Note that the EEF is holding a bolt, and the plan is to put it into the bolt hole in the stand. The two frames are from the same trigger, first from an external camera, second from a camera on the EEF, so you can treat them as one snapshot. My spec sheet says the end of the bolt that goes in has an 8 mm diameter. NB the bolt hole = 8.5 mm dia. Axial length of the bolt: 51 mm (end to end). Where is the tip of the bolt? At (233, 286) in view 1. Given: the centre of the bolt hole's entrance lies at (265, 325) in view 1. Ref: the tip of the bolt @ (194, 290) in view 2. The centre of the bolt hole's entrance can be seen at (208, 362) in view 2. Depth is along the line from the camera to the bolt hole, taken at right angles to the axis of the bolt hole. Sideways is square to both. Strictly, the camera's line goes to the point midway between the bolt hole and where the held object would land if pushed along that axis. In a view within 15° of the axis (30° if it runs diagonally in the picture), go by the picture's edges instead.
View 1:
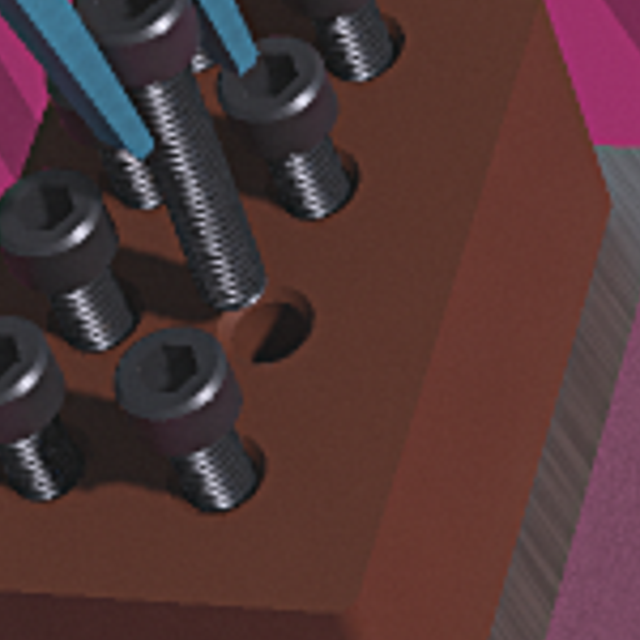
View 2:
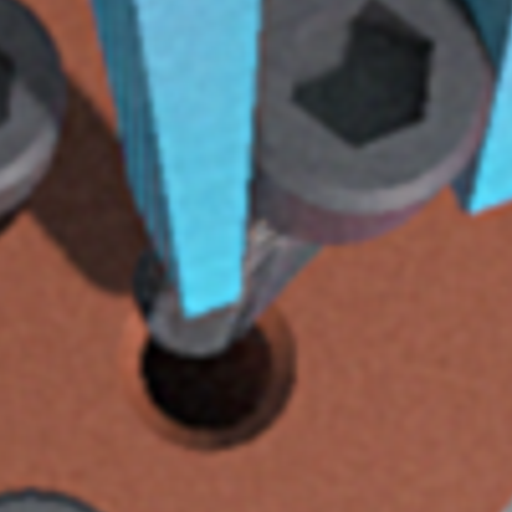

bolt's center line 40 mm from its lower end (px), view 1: (151, 63)
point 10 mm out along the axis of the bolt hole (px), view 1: (243, 274)
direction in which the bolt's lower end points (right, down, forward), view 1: [0.02, 0.66, 0.75]
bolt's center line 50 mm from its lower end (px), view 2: (357, 78)
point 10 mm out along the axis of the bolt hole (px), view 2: (227, 336)
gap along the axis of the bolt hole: 4.3 mm
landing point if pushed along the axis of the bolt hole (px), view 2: (187, 303)
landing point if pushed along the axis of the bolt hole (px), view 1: (243, 308)
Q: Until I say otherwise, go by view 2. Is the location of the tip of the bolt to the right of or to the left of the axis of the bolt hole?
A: left
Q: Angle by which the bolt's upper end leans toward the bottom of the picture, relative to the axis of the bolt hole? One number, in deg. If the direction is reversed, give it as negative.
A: -1
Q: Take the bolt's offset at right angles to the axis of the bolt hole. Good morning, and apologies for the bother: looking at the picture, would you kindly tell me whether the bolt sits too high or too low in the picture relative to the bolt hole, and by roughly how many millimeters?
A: Too high, by 3.7 mm
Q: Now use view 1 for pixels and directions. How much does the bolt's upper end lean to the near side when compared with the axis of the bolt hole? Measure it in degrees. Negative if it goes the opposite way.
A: -1
